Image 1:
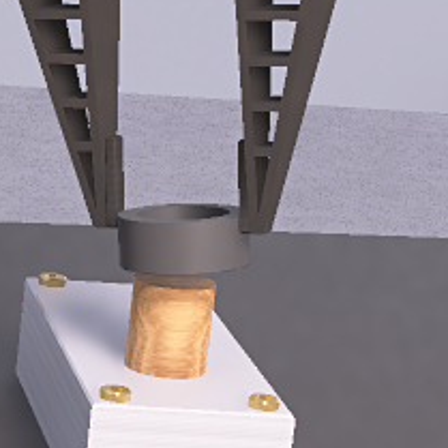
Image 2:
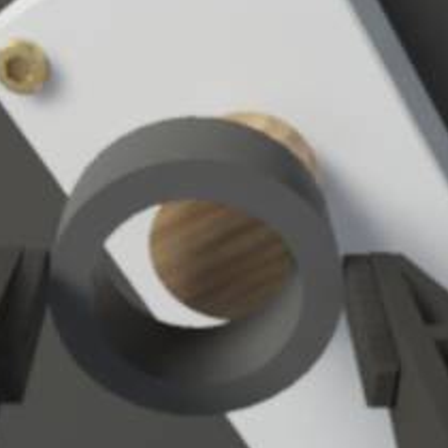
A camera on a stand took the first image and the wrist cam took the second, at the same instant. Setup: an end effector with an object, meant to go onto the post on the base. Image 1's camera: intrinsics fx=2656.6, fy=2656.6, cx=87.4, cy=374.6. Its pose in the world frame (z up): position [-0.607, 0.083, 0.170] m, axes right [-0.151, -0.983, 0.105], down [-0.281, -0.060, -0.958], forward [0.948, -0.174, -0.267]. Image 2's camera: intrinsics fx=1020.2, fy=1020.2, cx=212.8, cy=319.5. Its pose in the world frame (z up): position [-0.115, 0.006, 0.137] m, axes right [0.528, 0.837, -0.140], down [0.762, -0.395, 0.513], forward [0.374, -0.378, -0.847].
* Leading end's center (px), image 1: [184, 264]
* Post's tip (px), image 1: [175, 279]
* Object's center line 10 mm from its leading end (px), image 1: [183, 216]
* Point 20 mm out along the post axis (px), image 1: [186, 186]
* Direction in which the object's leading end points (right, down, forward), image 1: [0.03, 0.98, 0.21]
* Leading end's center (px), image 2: [197, 243]
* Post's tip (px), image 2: [228, 251]
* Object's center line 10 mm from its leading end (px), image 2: [196, 293]
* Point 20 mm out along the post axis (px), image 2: [199, 354]
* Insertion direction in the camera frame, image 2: [0.14, -0.51, 0.85]
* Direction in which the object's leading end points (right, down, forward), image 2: [-0.01, -0.52, 0.85]
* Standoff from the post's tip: 4.3 mm
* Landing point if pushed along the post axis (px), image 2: [203, 224]
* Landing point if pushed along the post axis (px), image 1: [181, 284]

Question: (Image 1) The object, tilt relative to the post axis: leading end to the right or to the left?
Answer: Right

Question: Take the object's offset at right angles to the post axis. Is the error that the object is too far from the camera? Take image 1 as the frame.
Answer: No

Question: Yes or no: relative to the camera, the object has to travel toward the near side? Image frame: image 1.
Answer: No

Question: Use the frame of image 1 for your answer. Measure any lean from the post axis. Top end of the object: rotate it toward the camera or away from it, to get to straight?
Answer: Toward

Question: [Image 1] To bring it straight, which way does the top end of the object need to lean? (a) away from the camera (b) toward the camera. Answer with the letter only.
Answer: b

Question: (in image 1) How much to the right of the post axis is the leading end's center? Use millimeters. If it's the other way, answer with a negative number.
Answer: 1.5
